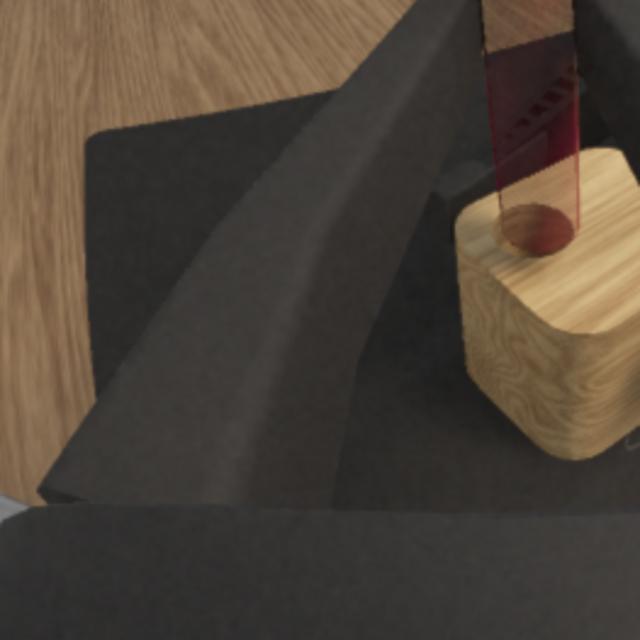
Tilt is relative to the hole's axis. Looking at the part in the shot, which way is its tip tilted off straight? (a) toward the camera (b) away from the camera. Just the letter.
b
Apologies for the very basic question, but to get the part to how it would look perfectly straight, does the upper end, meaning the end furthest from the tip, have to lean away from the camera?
Yes
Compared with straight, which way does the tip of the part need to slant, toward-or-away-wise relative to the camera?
Toward the camera
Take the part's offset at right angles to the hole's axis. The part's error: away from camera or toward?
Toward the camera.
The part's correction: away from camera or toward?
Away from the camera.
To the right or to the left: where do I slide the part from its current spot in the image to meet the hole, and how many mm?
To the left, 1.8 mm
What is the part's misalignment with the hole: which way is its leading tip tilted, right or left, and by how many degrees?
Right, 3 degrees
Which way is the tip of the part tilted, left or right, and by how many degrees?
Right, 3 degrees
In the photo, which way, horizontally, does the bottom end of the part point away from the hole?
Right
